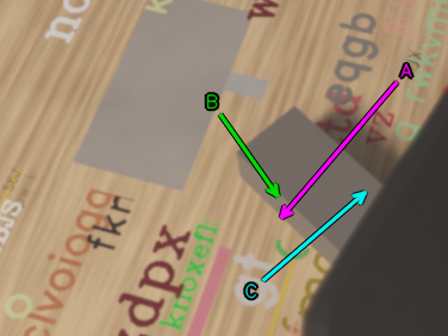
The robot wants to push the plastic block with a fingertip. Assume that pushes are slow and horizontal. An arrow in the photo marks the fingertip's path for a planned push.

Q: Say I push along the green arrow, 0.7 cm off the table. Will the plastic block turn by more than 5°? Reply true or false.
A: true

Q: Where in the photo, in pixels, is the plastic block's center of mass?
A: [323, 194]

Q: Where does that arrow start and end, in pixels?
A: From [220, 115] to [277, 195]
